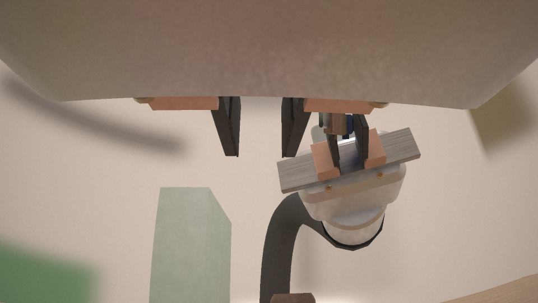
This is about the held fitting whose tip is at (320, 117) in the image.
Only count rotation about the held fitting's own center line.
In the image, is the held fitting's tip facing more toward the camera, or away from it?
toward
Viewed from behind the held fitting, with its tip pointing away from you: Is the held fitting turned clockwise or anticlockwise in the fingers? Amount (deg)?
15.2 deg anticlockwise
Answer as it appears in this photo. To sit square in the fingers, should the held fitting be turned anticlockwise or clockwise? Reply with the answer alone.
anticlockwise
